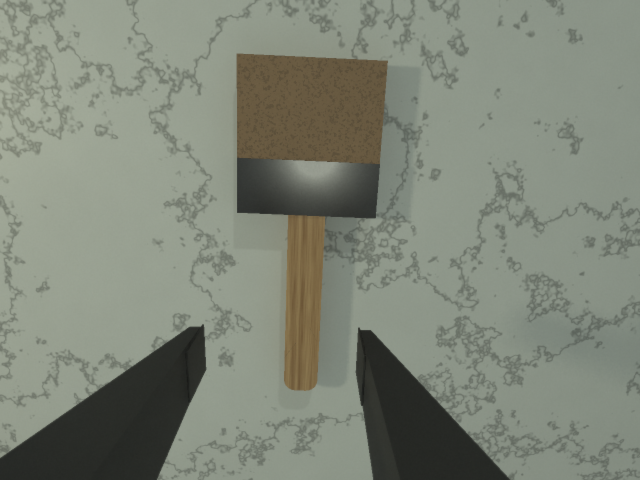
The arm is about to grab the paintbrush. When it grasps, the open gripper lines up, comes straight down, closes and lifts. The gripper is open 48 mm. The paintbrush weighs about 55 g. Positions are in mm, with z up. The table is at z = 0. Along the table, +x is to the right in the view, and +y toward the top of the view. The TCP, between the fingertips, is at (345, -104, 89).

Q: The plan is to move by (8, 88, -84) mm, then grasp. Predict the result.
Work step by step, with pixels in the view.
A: Open fingertips: (257, 83) and (360, 86)
Their height above the table: 5 mm
Way in: a finger hits the paintbrush at (364, 65).
Answer: A finger hits the paintbrush on the way in.

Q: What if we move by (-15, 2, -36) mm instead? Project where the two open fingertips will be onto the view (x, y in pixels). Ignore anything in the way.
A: (193, 296) and (312, 299)

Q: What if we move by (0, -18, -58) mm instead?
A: (241, 319) and (344, 321)
